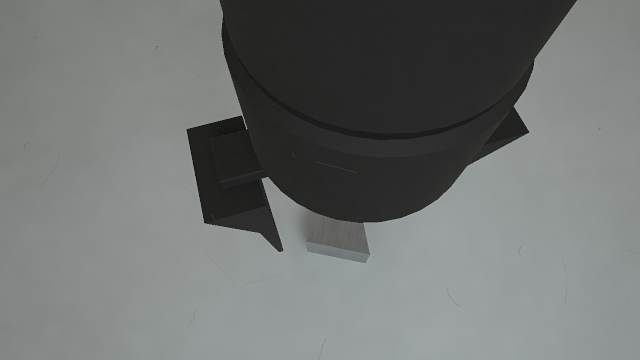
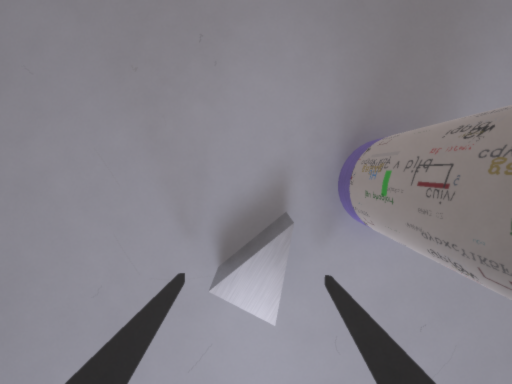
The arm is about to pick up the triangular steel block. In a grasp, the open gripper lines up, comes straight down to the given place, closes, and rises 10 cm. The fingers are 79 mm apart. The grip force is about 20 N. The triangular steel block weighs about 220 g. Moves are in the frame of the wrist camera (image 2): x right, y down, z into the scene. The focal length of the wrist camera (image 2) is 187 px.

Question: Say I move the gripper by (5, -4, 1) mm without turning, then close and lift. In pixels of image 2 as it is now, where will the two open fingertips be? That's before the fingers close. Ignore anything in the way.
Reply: (194, 269) and (332, 271)

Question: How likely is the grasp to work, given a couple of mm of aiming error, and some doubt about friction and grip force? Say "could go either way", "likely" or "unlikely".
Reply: likely
